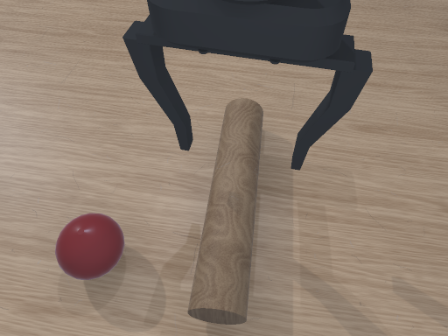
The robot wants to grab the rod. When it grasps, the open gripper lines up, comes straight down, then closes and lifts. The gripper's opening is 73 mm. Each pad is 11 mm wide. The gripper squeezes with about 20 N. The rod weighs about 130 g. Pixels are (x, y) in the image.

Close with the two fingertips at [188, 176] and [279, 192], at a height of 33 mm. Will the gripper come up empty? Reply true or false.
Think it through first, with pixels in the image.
Way in: clear.
The fingers overlap it by 5 mm from their tips.
They meet a corner or a slope.
That's too steep for friction to hold.
Answer: true
